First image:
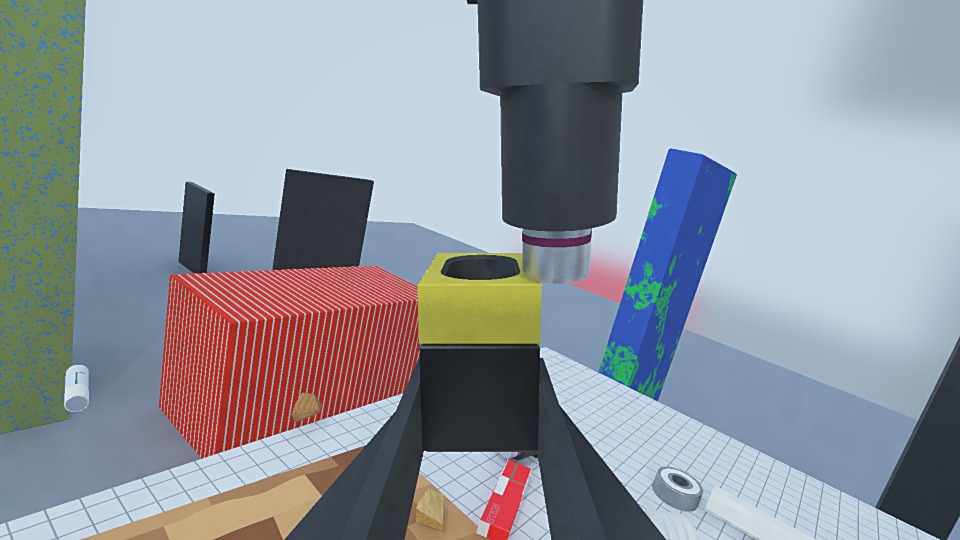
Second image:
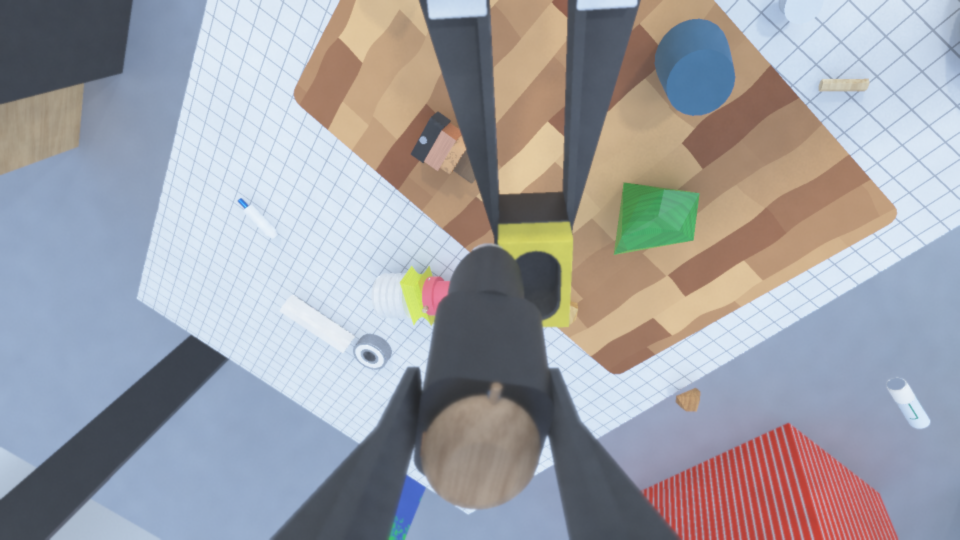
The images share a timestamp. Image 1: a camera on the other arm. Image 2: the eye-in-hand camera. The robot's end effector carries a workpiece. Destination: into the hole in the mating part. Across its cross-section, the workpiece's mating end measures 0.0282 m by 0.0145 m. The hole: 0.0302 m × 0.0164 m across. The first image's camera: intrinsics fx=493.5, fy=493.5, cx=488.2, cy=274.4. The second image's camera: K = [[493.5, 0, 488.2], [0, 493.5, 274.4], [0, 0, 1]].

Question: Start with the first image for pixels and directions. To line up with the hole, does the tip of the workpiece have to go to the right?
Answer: no
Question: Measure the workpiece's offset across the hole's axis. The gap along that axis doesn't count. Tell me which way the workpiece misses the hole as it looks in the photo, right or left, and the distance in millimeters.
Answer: Right, 18.3 millimeters
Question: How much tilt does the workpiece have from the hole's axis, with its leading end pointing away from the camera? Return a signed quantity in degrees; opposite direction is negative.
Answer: 4
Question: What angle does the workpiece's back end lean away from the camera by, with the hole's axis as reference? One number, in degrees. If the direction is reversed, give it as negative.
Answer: -4
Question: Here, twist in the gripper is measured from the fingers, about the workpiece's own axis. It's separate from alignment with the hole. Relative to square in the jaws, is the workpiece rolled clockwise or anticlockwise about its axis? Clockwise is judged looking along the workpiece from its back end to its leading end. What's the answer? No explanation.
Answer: clockwise
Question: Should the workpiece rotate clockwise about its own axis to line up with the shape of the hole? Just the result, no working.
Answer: no
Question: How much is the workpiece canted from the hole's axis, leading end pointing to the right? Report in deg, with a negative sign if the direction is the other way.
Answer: 1
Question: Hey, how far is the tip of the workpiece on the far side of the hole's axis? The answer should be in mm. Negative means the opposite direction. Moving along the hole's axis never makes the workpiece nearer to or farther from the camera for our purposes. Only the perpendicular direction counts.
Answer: -5.6
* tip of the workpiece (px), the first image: (558, 266)
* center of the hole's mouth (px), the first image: (480, 265)
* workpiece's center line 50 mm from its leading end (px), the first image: (562, 27)
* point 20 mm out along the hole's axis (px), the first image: (480, 182)
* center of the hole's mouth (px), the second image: (535, 287)
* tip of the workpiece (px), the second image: (485, 276)
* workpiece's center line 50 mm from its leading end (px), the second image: (482, 372)
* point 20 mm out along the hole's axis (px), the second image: (538, 324)
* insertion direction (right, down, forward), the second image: [0.03, -0.58, 0.82]
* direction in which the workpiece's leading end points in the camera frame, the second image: [0.01, -0.52, 0.86]
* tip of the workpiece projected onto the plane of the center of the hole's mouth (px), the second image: (485, 274)
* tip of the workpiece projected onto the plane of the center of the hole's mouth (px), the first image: (558, 271)
